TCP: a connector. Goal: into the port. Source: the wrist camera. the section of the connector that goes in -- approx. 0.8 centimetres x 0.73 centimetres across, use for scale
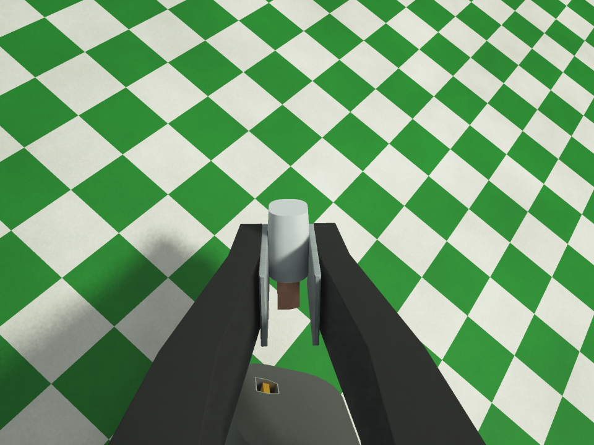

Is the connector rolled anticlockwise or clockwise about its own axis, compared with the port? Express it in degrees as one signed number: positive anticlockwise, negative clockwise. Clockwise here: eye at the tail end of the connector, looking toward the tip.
-3
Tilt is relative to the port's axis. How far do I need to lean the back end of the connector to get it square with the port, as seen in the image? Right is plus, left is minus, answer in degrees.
15°
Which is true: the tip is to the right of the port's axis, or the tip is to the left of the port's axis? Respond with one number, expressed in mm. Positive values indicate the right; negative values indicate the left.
-1.8
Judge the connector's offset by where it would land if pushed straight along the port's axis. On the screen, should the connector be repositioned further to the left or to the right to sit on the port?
It should be repositioned further to the right.
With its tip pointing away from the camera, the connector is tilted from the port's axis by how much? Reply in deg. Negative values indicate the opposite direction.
15
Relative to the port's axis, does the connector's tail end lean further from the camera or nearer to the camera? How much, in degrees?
15 deg nearer
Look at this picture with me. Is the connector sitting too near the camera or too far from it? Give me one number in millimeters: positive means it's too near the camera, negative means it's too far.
-2.0 mm
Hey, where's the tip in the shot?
(288, 303)
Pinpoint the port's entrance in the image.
(267, 386)
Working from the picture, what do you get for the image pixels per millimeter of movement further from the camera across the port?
1.5
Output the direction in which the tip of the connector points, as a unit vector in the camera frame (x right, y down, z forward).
[-0.01, 0.91, 0.41]
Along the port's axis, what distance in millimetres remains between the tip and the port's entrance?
30.1 mm
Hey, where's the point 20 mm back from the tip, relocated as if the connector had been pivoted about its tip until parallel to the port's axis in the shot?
(306, 247)
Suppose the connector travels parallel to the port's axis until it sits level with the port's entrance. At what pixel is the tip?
(263, 381)
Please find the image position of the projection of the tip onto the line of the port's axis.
(292, 306)
